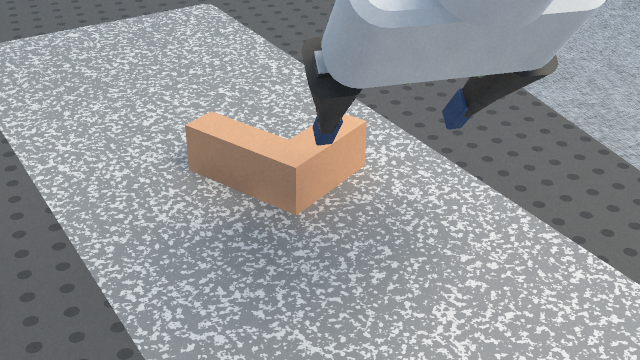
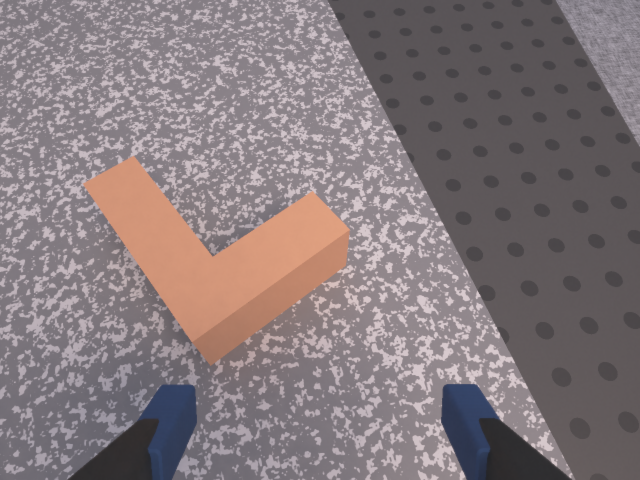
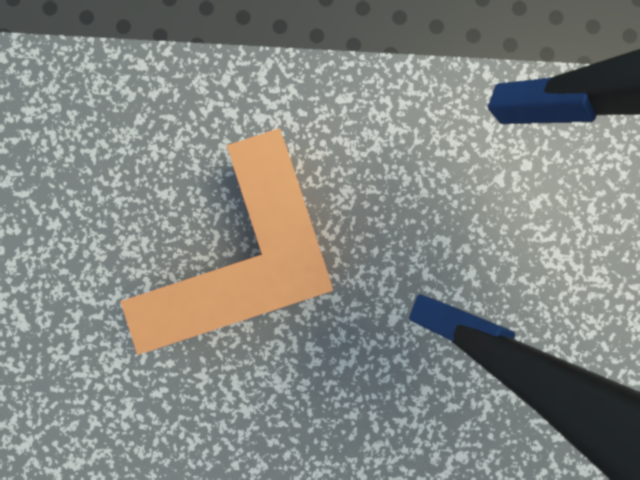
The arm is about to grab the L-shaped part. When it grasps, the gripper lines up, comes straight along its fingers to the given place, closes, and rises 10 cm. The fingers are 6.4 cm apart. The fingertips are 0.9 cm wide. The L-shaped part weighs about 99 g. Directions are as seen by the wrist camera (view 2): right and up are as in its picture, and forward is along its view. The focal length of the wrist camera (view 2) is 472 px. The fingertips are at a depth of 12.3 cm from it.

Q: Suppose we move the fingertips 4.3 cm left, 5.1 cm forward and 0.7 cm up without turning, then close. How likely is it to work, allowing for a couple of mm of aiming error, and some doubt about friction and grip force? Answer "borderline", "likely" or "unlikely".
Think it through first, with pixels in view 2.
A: Open fingertips: (115, 337) and (288, 337)
Their height above the table: 2.7 cm
Way in: clear.
The fingers overlap it by 0.7 cm from their tips.
They meet a corner or a slope.
That's too steep for friction to hold.
Answer: unlikely
